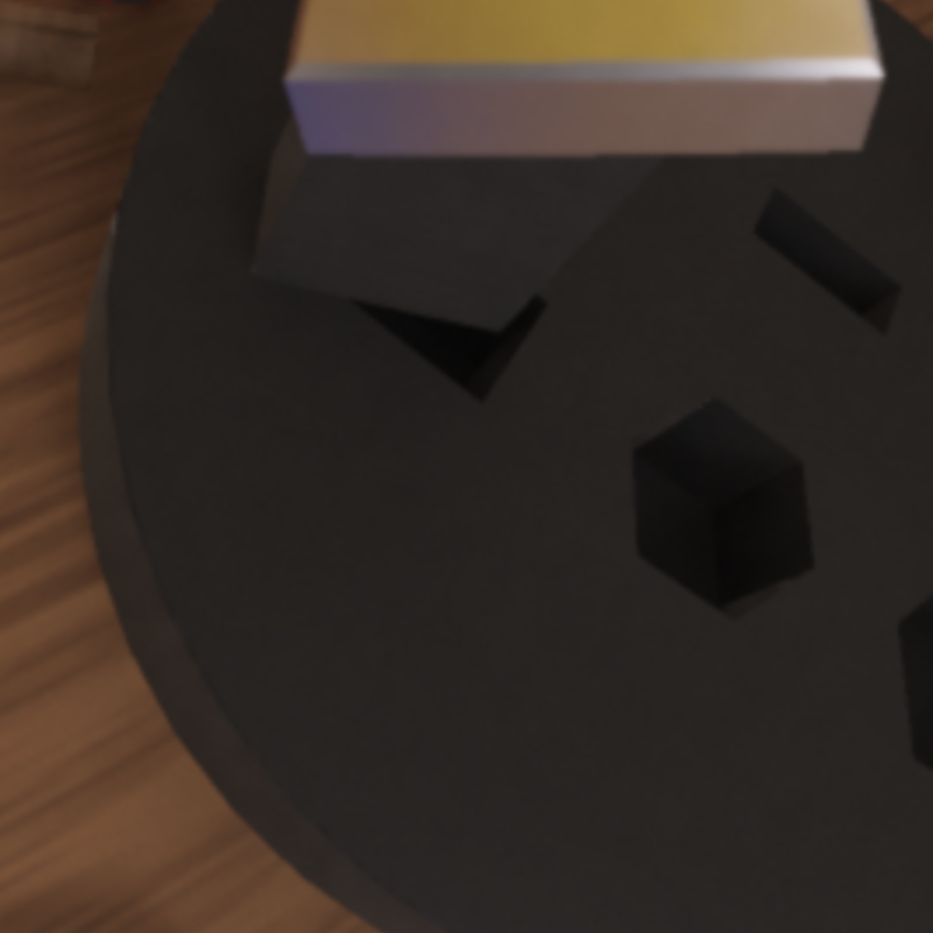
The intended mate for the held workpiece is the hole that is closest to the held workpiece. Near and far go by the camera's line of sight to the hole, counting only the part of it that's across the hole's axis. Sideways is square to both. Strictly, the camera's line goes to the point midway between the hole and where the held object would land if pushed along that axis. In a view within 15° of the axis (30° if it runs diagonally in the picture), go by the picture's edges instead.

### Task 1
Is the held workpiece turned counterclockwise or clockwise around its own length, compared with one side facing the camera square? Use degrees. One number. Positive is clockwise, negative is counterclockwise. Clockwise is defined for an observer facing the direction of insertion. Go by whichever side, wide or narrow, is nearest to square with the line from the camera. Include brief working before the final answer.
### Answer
Across its leading end, its midline runs from [261, 215] to [501, 274]
Square to the camera, that would run from [279, 174] to [490, 316]
So it's rolled about 24° counterclockwise
Final answer: -24
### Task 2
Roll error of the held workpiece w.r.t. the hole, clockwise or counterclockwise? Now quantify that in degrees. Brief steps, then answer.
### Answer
Across its leading end, its midline runs from [261, 215] to [501, 274]
Matched to the hole, that would run from [285, 167] to [485, 323]
So it's rolled about 29° counterclockwise
Final answer: Counterclockwise, 29°
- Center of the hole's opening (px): [411, 269]
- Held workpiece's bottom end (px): [384, 246]
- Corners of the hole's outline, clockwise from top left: [347, 143], [548, 303], [482, 403], [265, 230]
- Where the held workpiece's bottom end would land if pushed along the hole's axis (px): [382, 249]
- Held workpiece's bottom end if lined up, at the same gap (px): [413, 267]
